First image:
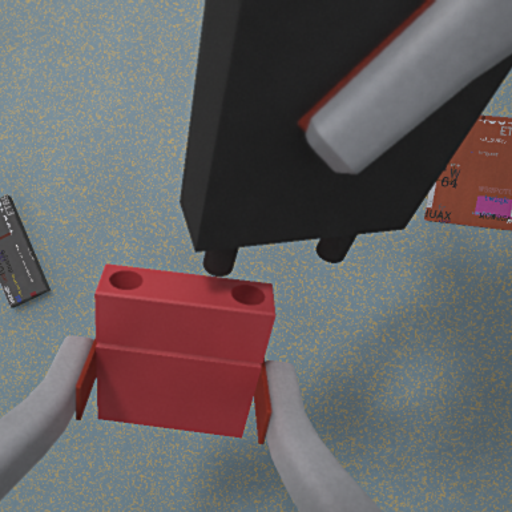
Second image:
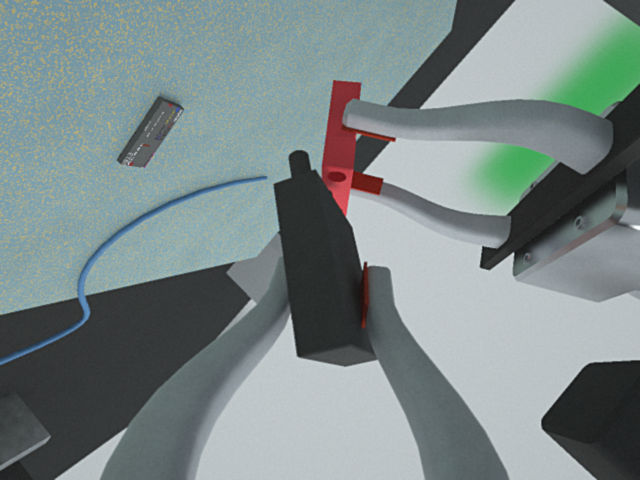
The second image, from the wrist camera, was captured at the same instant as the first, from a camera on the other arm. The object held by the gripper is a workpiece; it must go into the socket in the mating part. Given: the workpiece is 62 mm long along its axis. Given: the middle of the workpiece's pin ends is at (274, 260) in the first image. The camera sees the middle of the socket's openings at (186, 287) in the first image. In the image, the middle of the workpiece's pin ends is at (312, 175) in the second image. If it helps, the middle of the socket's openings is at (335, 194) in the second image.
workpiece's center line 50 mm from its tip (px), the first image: (368, 18)
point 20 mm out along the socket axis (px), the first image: (197, 201)
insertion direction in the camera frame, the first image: [-0.07, 0.77, 0.64]
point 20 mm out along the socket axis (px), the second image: (330, 240)
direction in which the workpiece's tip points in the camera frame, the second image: [-0.17, -0.89, 0.42]
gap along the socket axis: 4.0 mm
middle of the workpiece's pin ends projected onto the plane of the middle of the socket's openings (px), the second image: (313, 166)
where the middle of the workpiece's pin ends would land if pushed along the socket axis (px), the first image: (270, 275)

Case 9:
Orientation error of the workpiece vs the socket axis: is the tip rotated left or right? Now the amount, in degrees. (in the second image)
left, 16°

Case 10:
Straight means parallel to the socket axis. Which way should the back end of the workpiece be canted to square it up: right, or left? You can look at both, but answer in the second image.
It should be canted left.

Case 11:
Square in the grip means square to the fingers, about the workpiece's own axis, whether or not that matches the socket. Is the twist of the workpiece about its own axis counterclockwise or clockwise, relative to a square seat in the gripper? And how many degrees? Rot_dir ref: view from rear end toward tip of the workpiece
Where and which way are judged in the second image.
counterclockwise, 19°

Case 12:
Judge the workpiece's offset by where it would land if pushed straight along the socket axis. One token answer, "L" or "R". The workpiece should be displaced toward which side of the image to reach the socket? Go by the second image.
R

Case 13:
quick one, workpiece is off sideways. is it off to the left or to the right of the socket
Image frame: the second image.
to the left

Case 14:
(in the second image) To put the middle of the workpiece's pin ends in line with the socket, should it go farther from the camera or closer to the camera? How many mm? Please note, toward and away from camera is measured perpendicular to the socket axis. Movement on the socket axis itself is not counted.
farther, 17.9 mm

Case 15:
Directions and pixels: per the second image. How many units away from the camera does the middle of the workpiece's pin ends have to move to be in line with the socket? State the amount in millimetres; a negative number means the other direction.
17.9

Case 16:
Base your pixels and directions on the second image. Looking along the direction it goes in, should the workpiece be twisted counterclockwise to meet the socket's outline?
No.

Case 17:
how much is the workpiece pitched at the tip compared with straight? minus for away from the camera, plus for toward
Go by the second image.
-3°
